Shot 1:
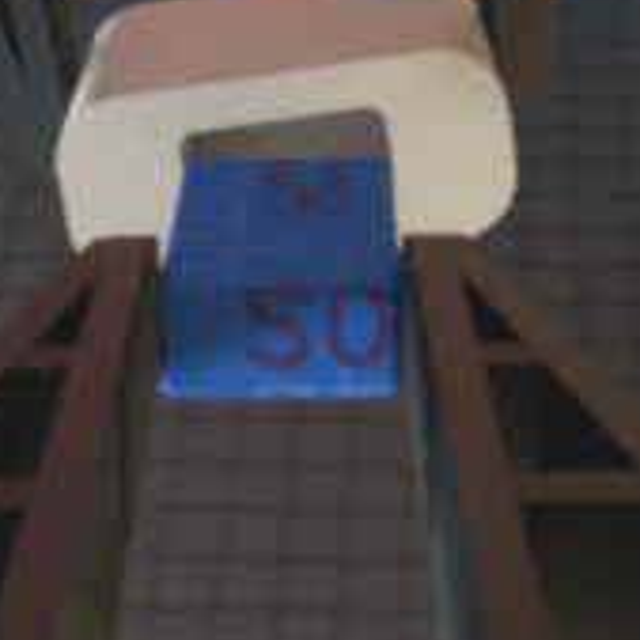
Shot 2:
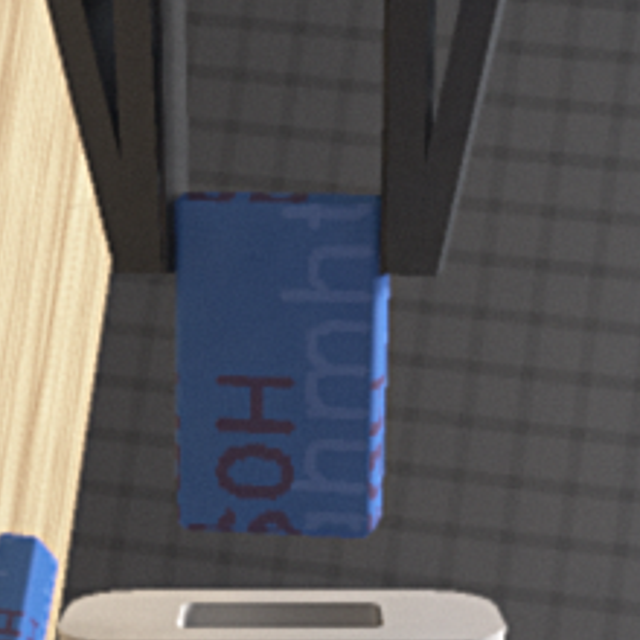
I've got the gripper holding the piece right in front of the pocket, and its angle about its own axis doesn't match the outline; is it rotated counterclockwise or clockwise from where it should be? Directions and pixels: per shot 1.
It's rotated 8° clockwise from where it should be.
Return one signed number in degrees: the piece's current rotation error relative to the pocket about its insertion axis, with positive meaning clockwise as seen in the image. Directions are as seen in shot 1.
8
